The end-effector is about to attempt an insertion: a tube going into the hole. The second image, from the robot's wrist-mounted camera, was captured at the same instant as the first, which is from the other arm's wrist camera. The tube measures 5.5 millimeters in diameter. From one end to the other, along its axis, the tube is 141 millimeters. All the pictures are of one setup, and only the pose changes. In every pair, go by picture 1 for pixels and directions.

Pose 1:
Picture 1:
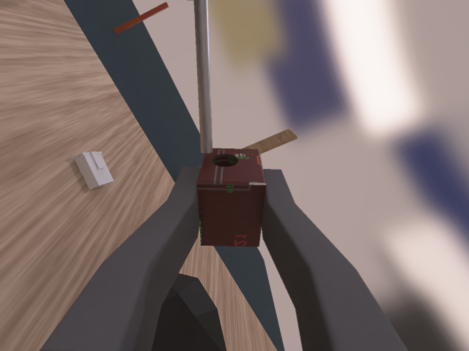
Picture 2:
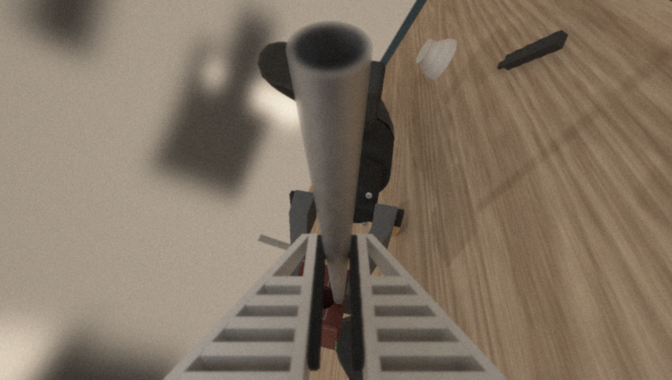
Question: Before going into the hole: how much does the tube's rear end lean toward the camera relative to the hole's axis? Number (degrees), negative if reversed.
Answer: -17

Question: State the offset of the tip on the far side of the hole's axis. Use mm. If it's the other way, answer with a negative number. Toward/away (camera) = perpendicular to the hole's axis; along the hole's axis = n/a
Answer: 1.2
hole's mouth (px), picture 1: [224, 160]

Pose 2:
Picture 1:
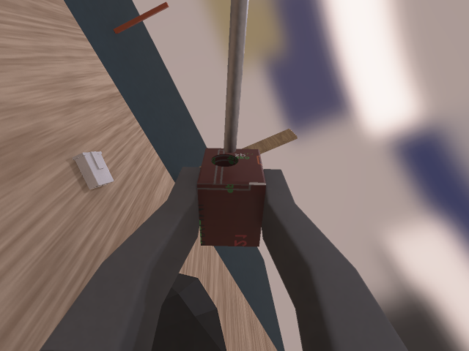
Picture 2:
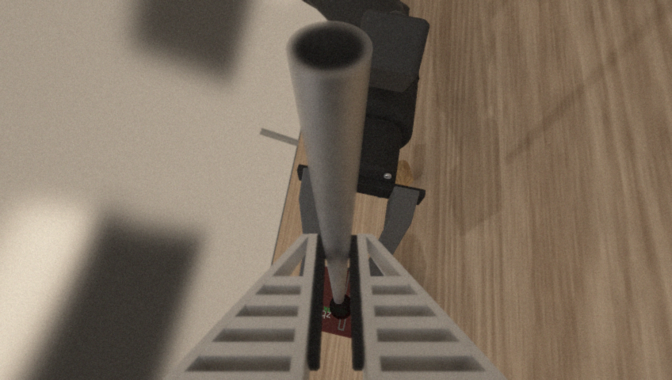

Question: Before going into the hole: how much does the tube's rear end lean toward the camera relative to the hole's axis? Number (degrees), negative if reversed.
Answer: 6

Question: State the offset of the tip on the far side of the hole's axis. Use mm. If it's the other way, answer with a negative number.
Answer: -3.6
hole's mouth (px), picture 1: [224, 160]

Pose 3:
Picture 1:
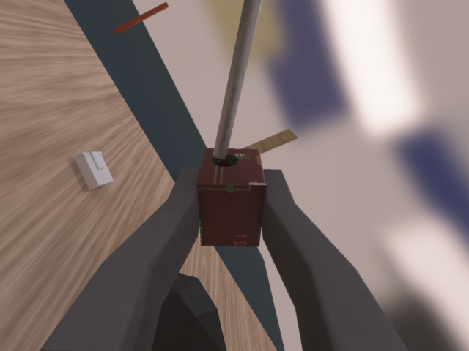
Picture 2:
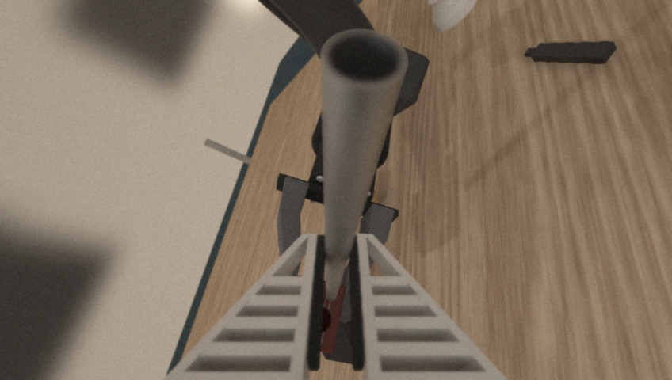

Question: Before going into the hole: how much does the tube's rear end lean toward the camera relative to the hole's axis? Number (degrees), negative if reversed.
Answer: -2

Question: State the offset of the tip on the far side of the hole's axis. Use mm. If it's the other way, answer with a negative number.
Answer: -11.5
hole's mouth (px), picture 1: [224, 160]
